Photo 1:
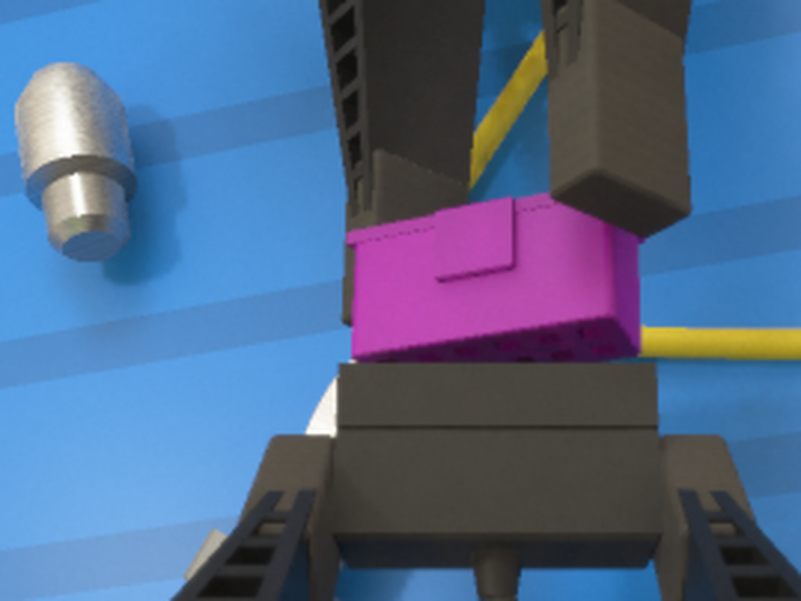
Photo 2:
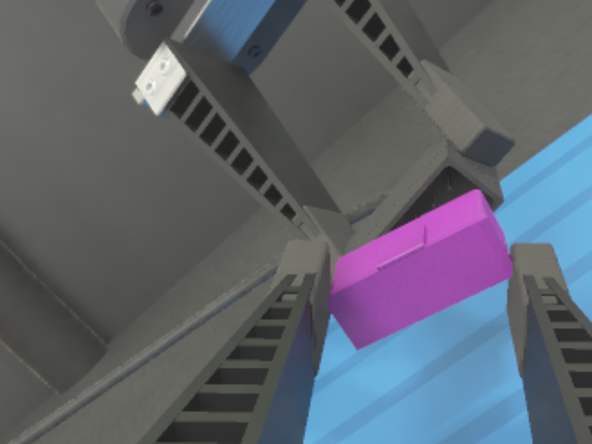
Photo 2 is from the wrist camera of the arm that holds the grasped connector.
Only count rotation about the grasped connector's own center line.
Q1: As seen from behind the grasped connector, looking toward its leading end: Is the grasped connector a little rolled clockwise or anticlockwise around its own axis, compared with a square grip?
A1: anticlockwise
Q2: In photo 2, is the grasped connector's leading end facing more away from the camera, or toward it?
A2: away
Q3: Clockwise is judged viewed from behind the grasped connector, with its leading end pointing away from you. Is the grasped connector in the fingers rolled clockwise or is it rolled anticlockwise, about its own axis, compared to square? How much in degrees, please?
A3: anticlockwise, 29°
